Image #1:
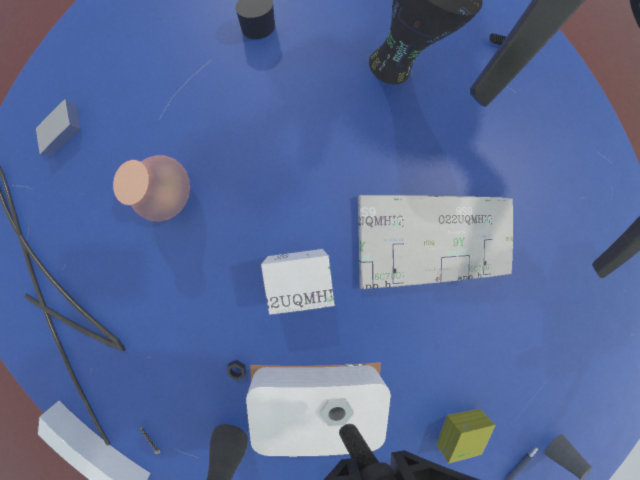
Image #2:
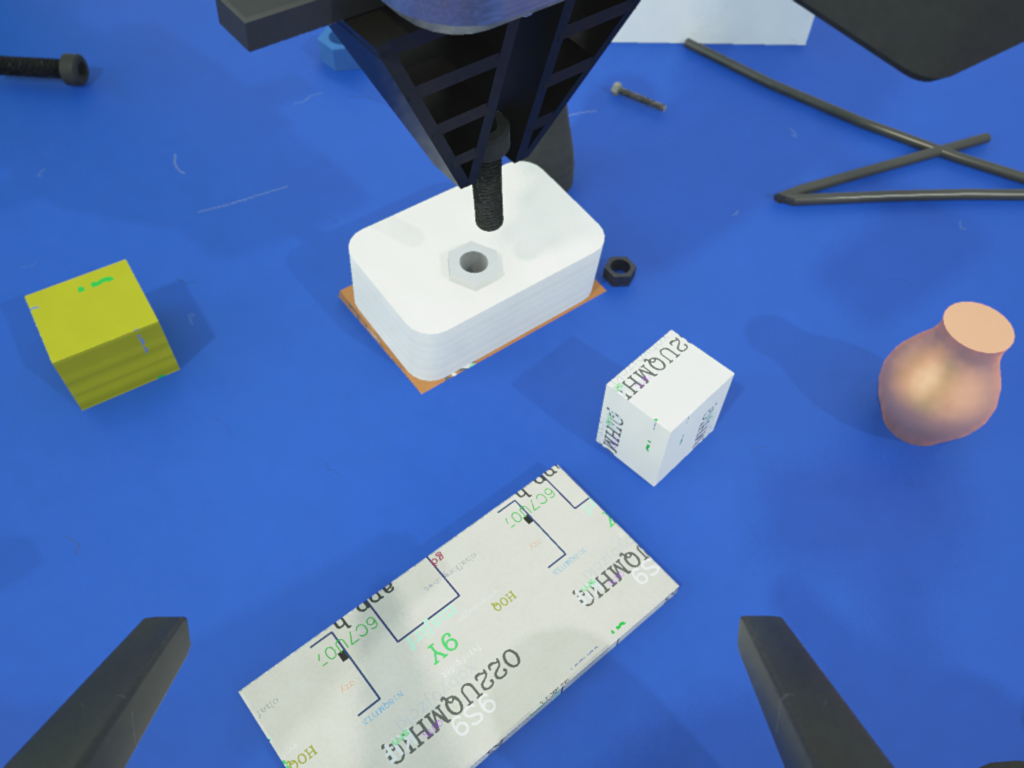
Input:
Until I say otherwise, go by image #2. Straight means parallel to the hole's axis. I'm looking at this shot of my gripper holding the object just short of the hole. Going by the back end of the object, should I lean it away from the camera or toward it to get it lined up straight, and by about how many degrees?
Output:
Away from the camera, 6°
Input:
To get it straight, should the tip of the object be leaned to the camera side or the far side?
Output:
Lean it 6° to the camera side.
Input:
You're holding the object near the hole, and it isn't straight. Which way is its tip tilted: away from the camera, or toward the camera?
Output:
away
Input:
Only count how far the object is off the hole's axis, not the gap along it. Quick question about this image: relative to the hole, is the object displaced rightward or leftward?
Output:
It's displaced rightward.
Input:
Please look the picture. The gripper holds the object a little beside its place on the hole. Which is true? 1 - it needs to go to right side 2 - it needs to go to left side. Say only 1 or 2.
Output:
2
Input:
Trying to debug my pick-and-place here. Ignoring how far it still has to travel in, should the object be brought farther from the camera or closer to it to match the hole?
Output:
Farther
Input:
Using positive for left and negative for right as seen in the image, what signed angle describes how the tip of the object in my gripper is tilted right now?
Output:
-6°
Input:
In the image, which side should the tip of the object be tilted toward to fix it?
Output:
Left
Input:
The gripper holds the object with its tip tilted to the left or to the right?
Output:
The tip is tilted to the right.
